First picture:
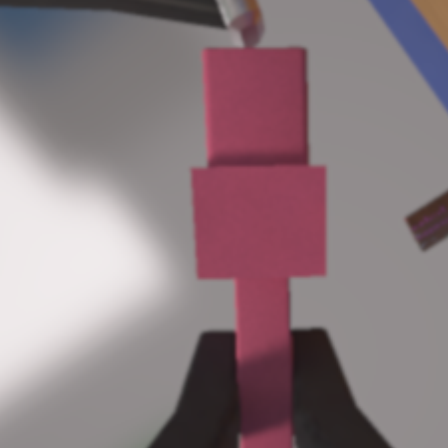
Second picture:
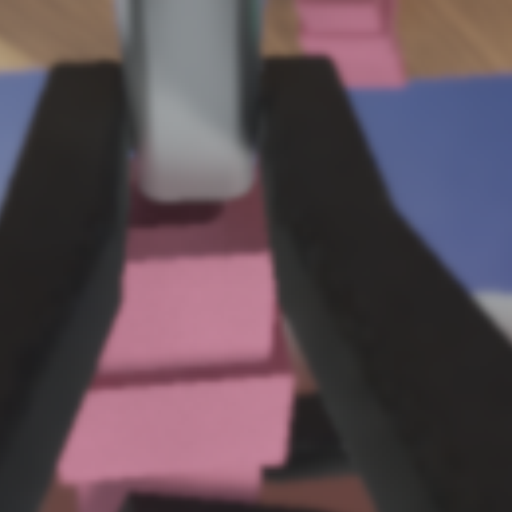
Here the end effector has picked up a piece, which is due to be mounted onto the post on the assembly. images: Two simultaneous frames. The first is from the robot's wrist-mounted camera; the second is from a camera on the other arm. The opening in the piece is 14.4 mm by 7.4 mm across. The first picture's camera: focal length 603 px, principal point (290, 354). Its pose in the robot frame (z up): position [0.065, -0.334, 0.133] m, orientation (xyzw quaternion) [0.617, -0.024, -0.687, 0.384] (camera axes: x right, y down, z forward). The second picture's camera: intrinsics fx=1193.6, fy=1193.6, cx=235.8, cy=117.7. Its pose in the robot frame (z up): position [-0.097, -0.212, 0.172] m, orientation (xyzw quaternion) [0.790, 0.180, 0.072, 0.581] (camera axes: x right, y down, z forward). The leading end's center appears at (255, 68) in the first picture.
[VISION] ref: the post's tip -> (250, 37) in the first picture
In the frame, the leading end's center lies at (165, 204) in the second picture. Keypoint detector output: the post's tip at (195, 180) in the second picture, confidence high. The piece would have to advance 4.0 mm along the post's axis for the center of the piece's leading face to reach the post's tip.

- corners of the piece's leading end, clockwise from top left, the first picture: (201, 47), (308, 46), (298, 84), (213, 85)
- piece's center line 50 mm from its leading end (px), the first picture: (263, 335)
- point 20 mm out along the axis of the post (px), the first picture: (291, 146)
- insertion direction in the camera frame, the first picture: [-0.36, -0.92, -0.13]
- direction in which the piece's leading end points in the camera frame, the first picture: [-0.02, -0.98, -0.18]
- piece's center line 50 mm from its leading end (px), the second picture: (167, 454)
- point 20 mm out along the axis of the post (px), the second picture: (197, 250)
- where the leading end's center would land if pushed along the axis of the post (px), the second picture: (163, 189)
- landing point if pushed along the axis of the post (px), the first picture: (247, 46)
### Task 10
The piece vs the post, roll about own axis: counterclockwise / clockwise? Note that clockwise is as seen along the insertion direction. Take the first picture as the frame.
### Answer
clockwise
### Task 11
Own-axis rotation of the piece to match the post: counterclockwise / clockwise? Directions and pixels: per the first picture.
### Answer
counterclockwise
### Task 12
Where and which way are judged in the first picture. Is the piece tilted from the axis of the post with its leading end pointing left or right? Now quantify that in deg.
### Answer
right, 20°
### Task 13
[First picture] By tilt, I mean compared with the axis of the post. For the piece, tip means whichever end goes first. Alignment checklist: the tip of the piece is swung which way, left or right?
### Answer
right
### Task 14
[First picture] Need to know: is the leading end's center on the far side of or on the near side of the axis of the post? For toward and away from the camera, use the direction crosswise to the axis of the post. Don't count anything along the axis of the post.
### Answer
far side
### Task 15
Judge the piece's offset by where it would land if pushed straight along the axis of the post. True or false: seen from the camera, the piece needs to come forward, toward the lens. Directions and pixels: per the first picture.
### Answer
True
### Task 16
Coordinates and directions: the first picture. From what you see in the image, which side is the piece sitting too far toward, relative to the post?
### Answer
The left
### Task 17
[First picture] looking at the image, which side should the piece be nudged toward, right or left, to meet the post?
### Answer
right
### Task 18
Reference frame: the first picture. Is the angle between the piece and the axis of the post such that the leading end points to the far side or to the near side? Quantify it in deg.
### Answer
near side, 1°
